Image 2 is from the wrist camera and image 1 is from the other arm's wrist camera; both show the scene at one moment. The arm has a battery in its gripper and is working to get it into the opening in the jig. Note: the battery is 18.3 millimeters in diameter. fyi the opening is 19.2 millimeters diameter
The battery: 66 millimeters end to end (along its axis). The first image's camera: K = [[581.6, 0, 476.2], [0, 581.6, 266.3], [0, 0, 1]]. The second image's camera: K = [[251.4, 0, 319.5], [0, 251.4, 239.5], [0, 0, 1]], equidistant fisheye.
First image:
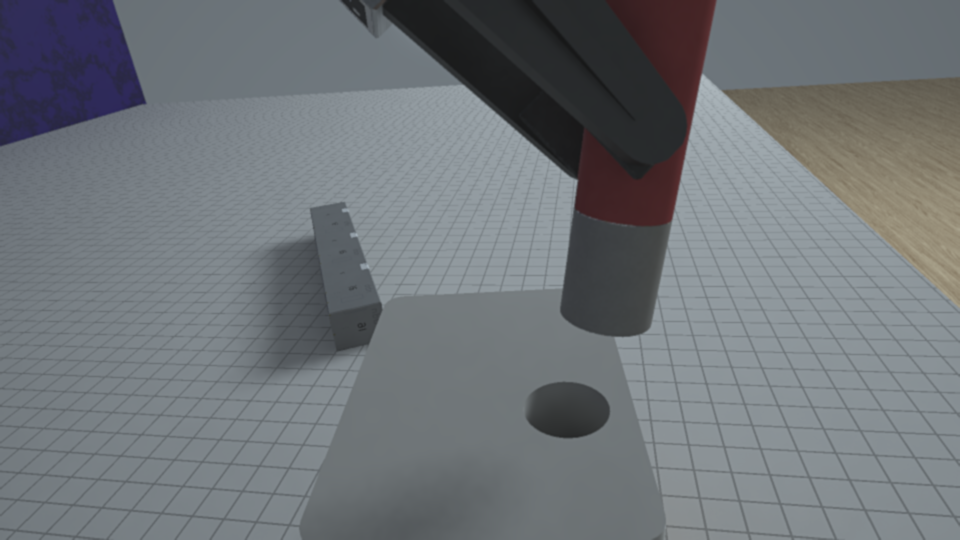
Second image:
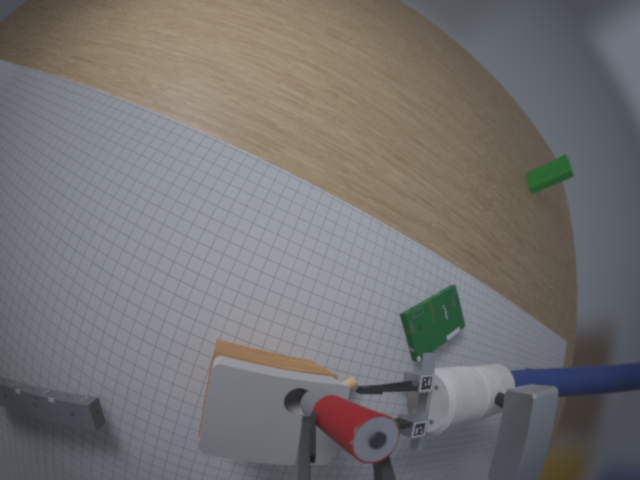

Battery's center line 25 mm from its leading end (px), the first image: [625, 196]
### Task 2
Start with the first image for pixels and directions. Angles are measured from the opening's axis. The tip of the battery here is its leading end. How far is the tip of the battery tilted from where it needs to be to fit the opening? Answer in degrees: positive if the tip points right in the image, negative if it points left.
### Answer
-8°
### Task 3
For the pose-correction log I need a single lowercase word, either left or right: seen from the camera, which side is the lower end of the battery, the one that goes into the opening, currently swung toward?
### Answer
left
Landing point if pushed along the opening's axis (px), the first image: [603, 411]
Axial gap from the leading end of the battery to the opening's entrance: 24.2 mm
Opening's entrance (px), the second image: [298, 401]
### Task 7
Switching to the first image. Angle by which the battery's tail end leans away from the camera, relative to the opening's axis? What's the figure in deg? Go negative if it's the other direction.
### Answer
+6
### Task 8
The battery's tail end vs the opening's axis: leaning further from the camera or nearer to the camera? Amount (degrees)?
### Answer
6° further
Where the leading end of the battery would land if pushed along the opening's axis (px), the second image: [303, 390]
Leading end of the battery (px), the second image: [316, 403]
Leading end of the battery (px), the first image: [604, 317]
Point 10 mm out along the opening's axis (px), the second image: [303, 407]
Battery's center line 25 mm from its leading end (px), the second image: [332, 414]
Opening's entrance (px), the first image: [566, 408]
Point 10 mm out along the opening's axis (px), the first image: [565, 371]
